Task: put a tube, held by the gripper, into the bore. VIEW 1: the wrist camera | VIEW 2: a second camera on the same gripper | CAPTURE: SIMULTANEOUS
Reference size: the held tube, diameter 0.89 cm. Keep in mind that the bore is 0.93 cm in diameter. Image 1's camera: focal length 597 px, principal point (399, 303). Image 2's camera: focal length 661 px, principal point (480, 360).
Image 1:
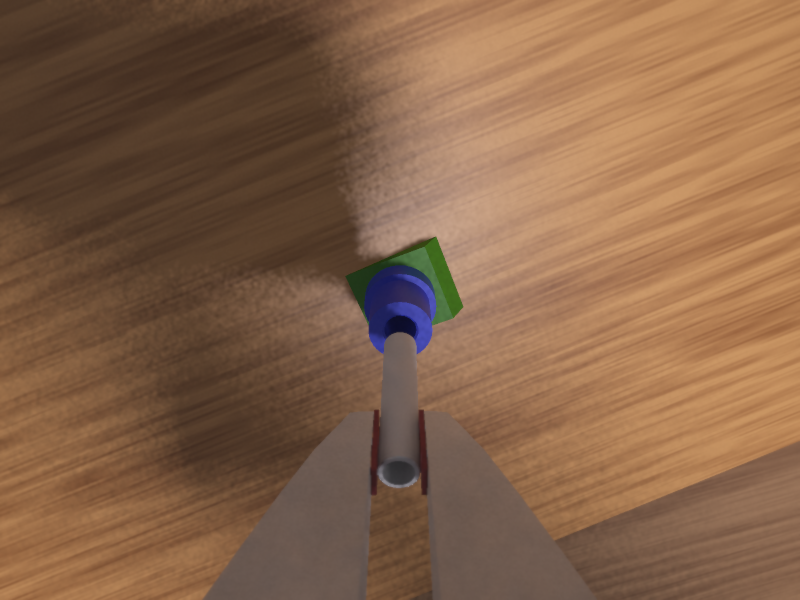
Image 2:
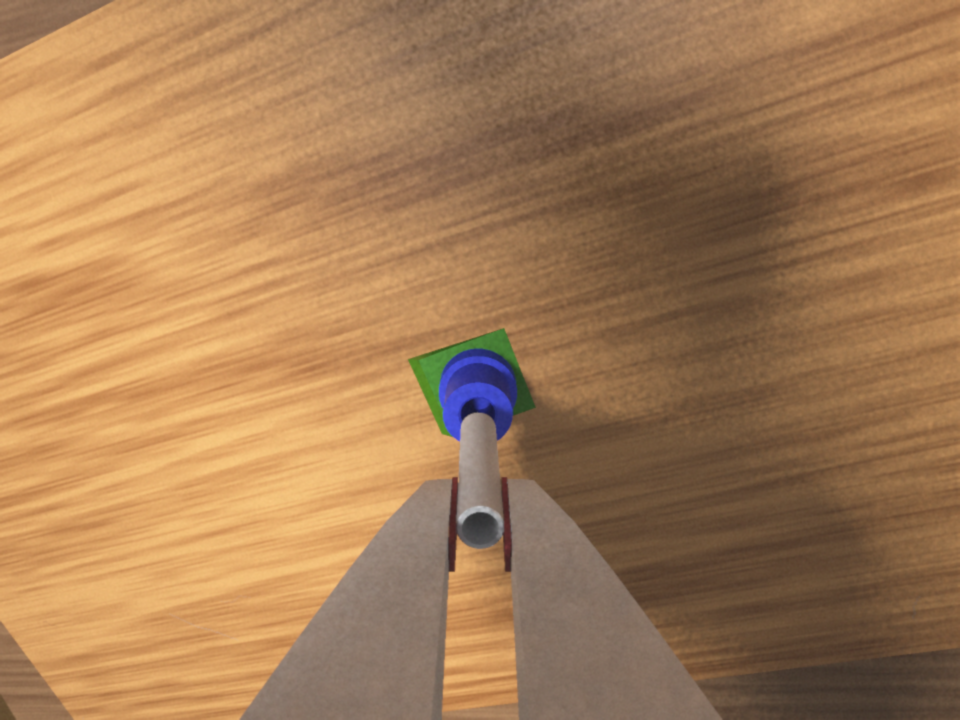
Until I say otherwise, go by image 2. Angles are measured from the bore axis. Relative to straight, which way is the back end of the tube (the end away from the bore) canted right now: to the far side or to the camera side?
Camera side

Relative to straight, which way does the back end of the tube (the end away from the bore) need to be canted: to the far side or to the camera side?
Far side

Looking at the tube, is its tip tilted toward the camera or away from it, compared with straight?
away
